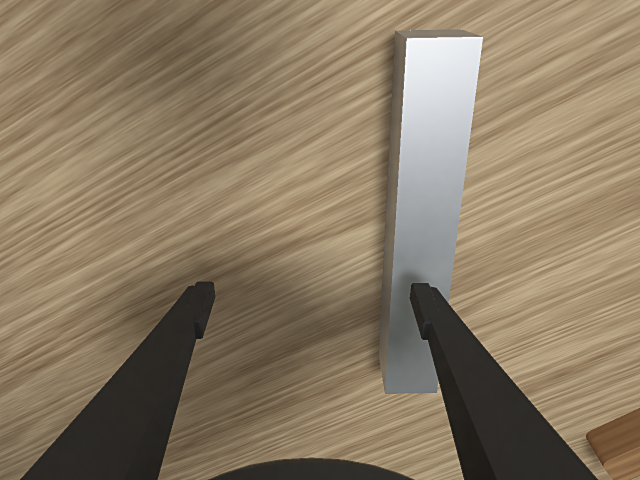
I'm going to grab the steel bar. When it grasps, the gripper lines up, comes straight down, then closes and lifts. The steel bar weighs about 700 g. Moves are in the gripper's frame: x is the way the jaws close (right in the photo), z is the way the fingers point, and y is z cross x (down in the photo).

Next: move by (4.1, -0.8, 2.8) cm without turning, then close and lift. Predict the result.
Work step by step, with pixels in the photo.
Open fingertips: (326, 235) and (500, 236)
Their height above the table: 1.0 cm
Way in: clear.
The fingers overlap it by 1.6 cm from their tips.
Width at the pads: 2.3 cm
Once gripped, the pads press on it head-on.
Weight: about 700 g
Center of mass: (418, 234), 0.3 cm horizontally from the middle of where it's gripped
The pads can hold that.
Answer: It's held firmly, and lifts cleanly.
